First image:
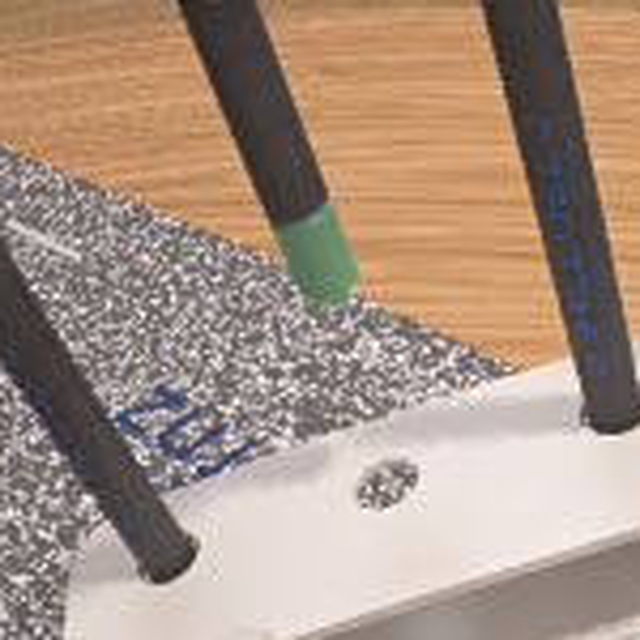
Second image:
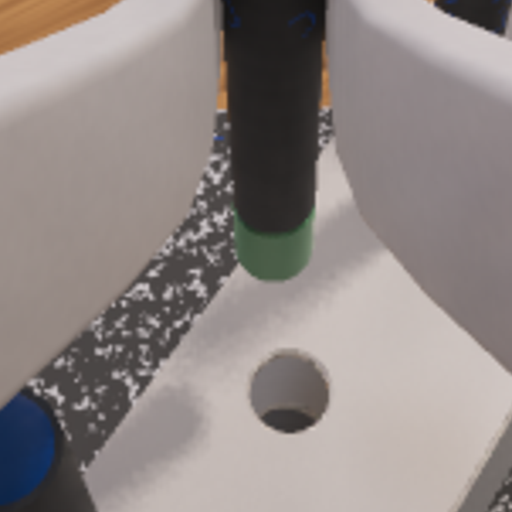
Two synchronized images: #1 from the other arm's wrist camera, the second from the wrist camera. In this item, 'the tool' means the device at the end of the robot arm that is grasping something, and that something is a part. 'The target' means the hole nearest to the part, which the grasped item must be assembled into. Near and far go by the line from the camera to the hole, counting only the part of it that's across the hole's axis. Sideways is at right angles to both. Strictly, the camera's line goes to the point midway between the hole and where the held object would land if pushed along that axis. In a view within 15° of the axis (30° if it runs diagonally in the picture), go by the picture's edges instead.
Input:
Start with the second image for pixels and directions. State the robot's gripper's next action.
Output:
Shift the part 1.8 mm right and 4.7 mm to the near side. Then slide it straight in.
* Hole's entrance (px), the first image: (384, 482)
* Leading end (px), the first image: (332, 289)
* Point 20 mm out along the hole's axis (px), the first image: (330, 364)
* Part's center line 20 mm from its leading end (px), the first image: (272, 142)
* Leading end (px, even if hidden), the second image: (274, 249)
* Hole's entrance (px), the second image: (289, 391)
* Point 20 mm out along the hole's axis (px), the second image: (291, 325)
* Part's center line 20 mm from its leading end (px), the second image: (274, 151)
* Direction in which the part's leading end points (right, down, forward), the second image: [0.00, 0.57, 0.82]
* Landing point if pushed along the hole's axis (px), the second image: (274, 348)
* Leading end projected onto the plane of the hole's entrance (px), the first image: (402, 454)
